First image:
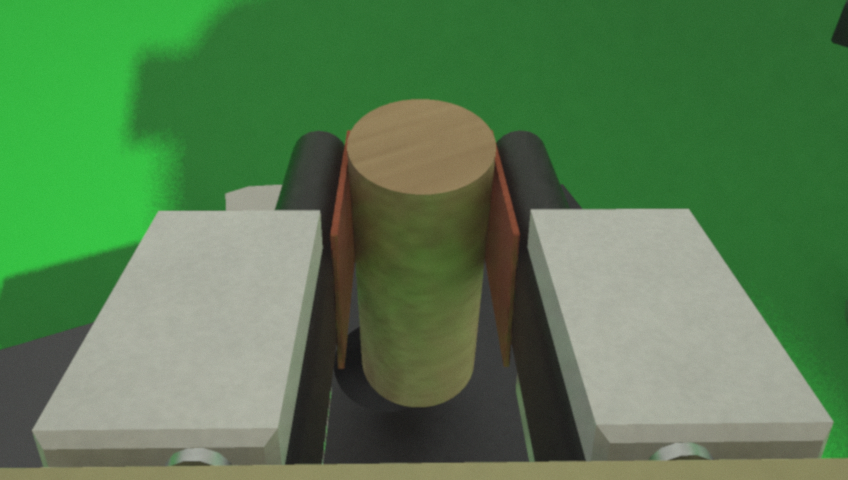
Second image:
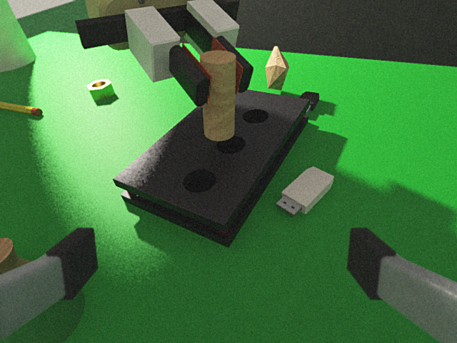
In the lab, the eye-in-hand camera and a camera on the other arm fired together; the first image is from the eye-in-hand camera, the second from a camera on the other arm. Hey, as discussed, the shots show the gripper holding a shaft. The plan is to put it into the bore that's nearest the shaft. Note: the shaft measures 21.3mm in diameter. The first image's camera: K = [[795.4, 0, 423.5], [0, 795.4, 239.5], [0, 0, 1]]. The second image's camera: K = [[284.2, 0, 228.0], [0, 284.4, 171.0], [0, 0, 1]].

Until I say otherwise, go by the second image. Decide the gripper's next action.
Tilt the shaft's back end 6.2 degrees left, pivoting on its tip. Move the shaft 7.2 mm right and 1.7 mm closer to the camera. Then guide it straight in.
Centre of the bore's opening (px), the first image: x=386, y=364
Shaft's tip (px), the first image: x=418, y=358
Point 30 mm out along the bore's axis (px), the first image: x=398, y=274
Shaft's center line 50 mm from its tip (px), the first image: x=421, y=158
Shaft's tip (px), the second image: x=219, y=132
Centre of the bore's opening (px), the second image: x=231, y=144
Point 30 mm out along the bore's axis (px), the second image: x=226, y=108
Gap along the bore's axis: 10.8 mm
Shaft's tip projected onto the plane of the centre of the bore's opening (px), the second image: x=221, y=144
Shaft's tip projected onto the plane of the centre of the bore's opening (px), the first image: x=412, y=387
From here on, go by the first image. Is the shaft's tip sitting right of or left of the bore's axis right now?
Right
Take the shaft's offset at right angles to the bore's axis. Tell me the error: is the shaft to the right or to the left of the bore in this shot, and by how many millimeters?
To the right, 6.0 millimeters
